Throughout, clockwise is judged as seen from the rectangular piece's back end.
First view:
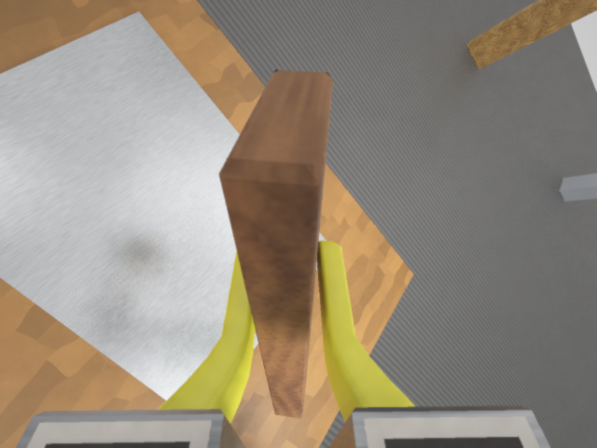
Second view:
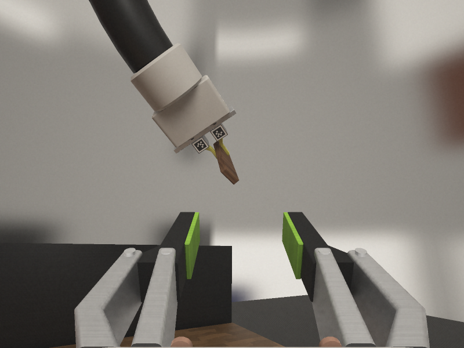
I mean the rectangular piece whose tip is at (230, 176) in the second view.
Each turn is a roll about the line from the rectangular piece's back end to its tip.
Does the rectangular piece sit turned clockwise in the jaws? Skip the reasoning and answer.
Yes

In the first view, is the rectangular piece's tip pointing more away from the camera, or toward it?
Away
